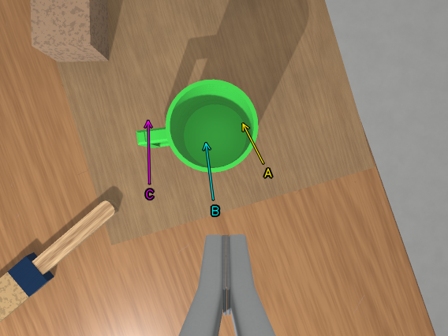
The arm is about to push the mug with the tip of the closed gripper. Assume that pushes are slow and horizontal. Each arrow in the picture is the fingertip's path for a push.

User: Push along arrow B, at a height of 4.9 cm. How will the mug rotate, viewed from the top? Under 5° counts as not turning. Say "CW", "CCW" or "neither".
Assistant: neither

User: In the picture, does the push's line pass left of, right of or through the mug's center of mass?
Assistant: Through it

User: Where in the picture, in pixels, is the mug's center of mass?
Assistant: (207, 133)

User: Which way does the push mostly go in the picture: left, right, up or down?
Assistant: up

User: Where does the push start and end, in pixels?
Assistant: From (213, 199) to (205, 143)
